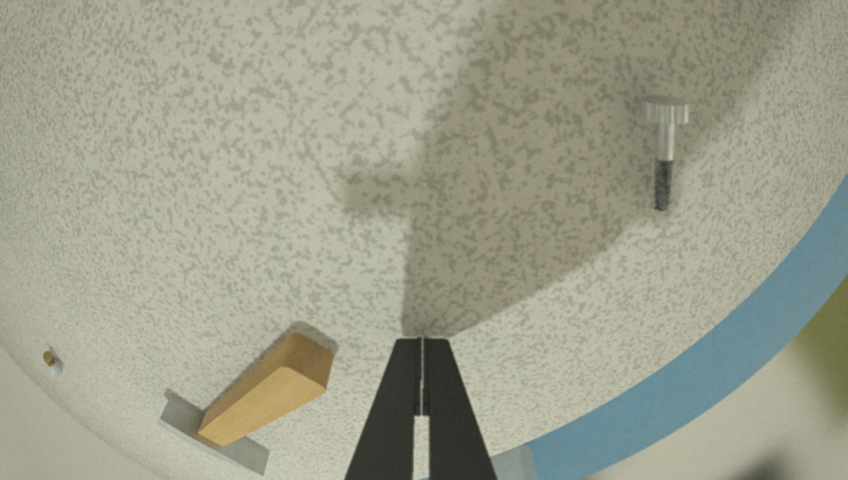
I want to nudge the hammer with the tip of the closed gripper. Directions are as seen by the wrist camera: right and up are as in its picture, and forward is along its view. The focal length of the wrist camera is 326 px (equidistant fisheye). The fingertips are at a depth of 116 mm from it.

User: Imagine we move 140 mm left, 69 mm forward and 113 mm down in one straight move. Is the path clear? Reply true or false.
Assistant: false
